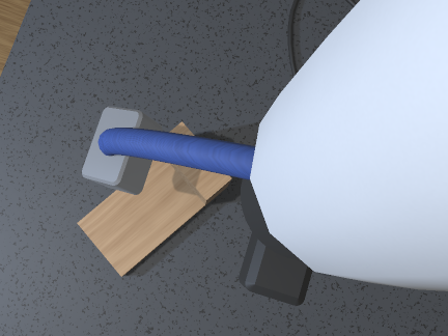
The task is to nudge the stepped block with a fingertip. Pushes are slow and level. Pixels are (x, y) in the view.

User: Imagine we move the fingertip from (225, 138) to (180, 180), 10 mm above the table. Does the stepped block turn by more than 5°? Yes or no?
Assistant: No
